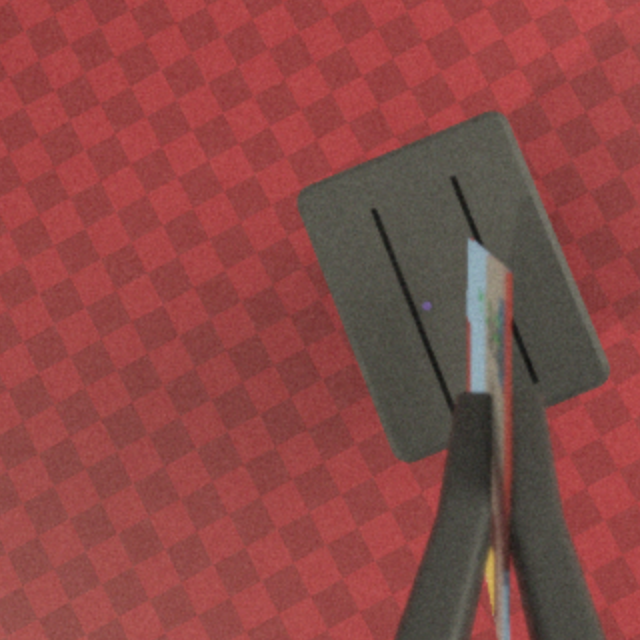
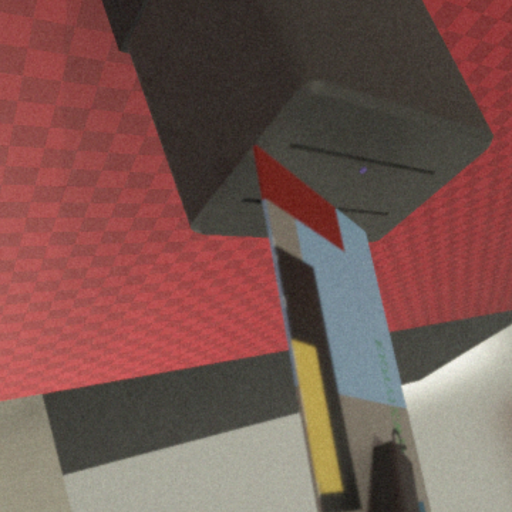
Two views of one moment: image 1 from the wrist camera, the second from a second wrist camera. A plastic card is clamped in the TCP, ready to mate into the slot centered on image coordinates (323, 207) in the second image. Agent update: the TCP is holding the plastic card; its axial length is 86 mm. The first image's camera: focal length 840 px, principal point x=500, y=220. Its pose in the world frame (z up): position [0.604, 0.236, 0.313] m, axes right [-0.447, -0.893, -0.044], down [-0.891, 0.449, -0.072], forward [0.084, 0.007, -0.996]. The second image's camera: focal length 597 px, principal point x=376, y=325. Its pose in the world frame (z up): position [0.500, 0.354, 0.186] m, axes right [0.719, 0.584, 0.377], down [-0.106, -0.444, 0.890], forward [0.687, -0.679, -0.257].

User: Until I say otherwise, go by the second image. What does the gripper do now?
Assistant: Swing the plastic card's back end 10 deg to the right and 3 deg further from the camera, pivoting on its tip. Twist it 22 deg anticlockwise, as seen from its back end. Move the plastic card 18.1 mm further from the camera. Then push it straight in.
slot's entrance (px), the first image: x=493, y=278
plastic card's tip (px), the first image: x=469, y=351
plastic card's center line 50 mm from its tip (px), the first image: x=486, y=404
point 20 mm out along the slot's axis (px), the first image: x=489, y=278
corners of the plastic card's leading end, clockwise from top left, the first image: x=467, y=243, x=471, y=243, x=470, y=458, x=466, y=458
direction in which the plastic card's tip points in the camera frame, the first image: [-0.10, -0.03, 0.99]
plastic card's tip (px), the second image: x=318, y=195
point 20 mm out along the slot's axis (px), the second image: x=349, y=269
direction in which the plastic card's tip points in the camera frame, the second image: [-0.21, -0.93, 0.31]
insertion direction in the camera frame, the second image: [-0.38, -0.89, 0.26]
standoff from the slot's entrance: 5.5 mm
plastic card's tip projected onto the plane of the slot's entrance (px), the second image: x=310, y=177
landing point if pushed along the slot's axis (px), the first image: x=470, y=349
